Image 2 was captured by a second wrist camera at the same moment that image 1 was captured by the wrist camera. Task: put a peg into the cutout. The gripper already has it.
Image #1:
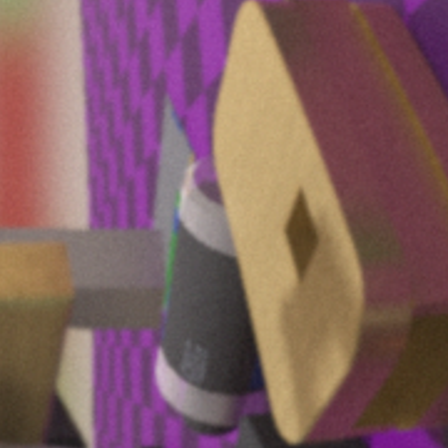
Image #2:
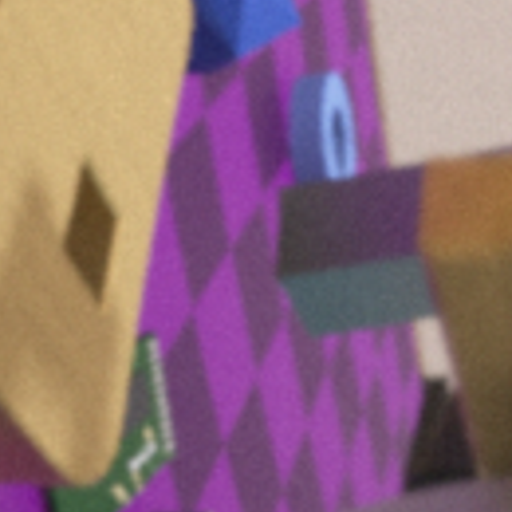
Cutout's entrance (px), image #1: x=298, y=235
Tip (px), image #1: x=161, y=279
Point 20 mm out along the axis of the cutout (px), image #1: x=178, y=239
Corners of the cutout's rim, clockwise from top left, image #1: x=298, y=182, x=317, y=240, x=297, y=287, x=281, y=230
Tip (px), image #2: x=293, y=263
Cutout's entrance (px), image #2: x=95, y=233
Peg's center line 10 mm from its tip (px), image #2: x=390, y=247
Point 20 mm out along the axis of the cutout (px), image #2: x=271, y=223
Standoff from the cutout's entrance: 23.4 mm
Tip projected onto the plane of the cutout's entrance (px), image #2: x=79, y=274
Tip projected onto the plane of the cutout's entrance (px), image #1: x=305, y=273

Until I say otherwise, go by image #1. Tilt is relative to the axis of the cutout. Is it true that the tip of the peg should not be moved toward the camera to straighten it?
Yes

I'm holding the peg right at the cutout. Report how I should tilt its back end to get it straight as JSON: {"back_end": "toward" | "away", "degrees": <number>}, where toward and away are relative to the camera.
{"back_end": "toward", "degrees": 6}

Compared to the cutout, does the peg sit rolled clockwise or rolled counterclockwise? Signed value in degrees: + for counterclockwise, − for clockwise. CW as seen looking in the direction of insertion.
0

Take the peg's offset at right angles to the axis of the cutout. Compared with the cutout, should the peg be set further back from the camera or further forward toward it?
Further back
